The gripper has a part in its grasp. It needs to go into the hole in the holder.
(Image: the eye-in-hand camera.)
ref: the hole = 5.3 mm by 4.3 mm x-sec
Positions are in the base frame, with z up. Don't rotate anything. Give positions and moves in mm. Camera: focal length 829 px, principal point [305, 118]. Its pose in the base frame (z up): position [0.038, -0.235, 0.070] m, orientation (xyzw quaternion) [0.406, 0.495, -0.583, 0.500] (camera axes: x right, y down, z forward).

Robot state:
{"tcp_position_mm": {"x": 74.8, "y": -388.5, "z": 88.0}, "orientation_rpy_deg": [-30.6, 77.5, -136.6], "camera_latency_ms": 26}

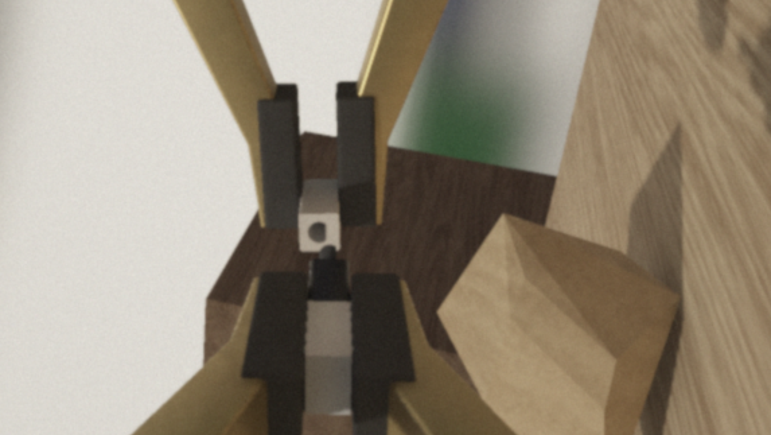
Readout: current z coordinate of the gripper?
88.0 mm
